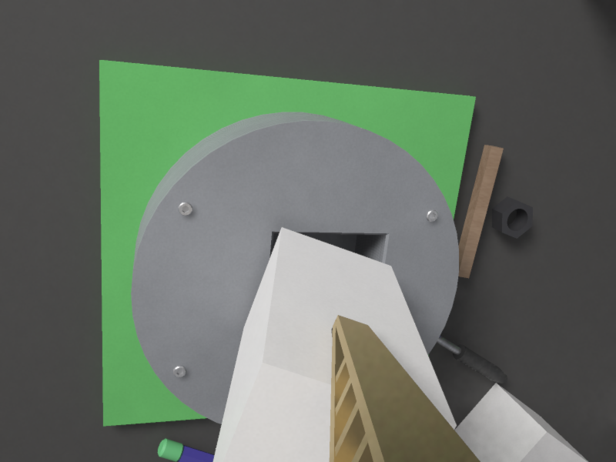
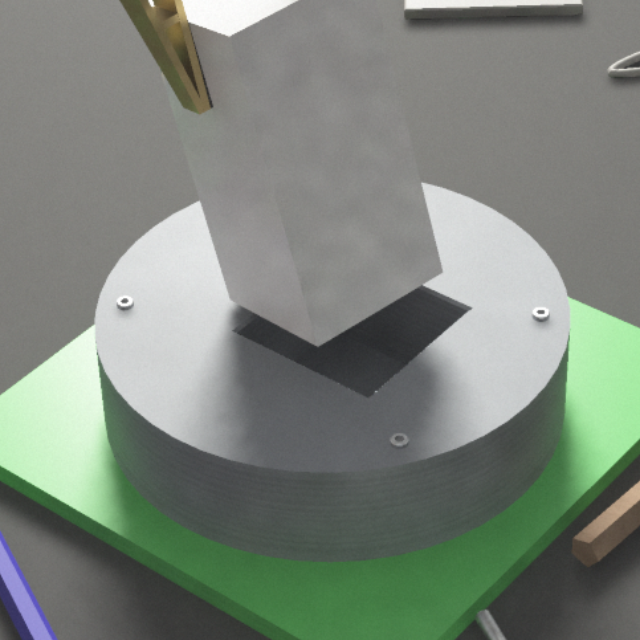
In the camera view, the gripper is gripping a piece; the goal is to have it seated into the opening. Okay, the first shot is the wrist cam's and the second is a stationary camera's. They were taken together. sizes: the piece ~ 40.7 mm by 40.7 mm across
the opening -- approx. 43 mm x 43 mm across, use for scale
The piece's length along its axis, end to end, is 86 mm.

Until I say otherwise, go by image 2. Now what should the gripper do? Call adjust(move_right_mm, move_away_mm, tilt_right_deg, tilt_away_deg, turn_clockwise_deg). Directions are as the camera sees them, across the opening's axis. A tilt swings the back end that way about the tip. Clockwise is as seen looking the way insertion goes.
adjust(4.4, -4.2, 12, -8, -15)
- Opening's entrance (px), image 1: (325, 289)
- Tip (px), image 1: (316, 297)
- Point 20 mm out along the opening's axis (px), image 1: (342, 313)
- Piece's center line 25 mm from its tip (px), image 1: (317, 330)
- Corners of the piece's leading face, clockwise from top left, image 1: (281, 227), (391, 265), (348, 361), (243, 327)
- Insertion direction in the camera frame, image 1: [-0.26, -0.30, 0.92]
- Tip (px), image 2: (335, 286)
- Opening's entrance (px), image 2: (352, 319)
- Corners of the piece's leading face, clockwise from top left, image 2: (230, 300), (350, 230), (443, 272), (317, 346)
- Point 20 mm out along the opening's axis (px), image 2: (351, 258)
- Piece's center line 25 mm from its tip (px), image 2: (312, 203)
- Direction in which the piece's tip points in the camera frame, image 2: [0.27, 0.82, 0.50]
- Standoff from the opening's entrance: 0.0078 m
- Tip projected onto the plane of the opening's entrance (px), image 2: (335, 309)
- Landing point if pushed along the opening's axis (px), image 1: (310, 288)
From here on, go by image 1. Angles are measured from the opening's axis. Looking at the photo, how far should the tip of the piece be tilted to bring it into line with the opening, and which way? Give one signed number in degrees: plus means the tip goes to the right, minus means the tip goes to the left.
-14.7°
